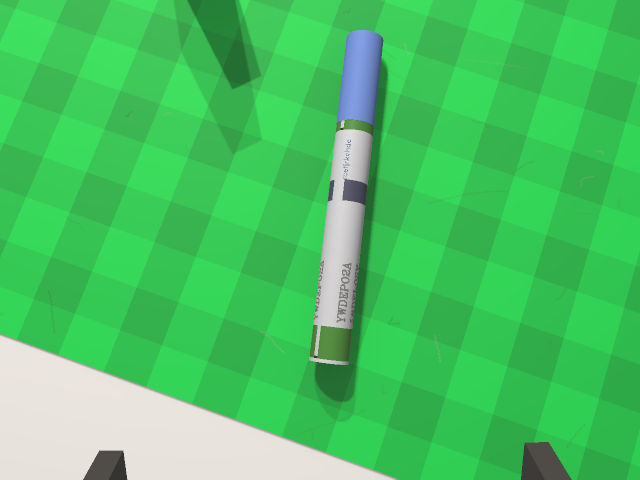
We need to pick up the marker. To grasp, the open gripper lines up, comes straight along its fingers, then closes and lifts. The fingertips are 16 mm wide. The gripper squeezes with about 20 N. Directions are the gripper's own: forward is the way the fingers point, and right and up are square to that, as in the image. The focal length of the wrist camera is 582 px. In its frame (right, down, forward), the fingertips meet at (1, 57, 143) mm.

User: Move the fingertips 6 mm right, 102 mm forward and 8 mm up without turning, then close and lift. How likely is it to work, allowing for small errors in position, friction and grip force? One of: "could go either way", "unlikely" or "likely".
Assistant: could go either way

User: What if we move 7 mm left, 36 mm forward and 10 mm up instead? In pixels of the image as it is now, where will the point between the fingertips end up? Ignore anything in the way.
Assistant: (297, 364)

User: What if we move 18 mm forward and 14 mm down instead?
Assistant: (324, 471)

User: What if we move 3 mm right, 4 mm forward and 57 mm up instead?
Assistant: (333, 245)

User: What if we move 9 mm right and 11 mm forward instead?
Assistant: (357, 443)

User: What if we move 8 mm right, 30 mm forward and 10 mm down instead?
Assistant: (350, 431)
